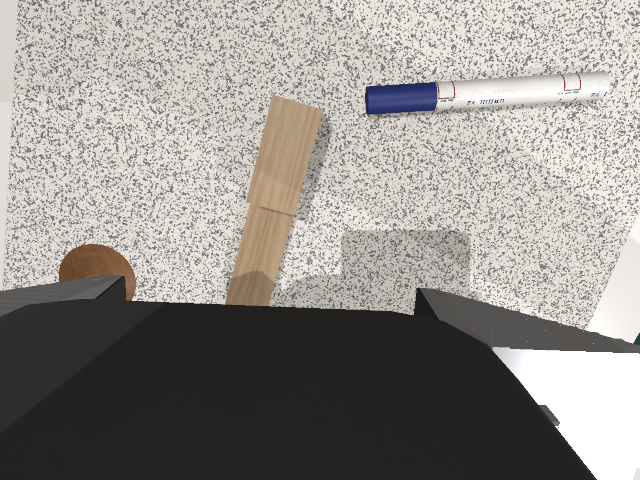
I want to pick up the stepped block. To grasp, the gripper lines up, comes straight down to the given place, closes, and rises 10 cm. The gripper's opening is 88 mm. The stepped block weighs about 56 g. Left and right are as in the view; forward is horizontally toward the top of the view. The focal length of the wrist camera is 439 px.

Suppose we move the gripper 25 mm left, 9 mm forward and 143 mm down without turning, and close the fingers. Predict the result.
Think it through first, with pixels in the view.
Open fingertips: (179, 194) and (323, 201)
Their height above the table: 14 mm
Way in: clear.
The fingers overlap it by 23 mm from their tips.
Width at the pads: 28 mm
Once gripped, the pads press on it head-on.
Weight: about 56 g
Center of mass: (275, 195), 3 mm horizontally from the middle of where it's gripped
The pads can hold that.
Answer: It's held firmly, and lifts cleanly.

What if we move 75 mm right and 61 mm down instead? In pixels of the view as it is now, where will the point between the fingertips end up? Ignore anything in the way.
(453, 248)

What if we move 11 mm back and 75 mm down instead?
(286, 262)
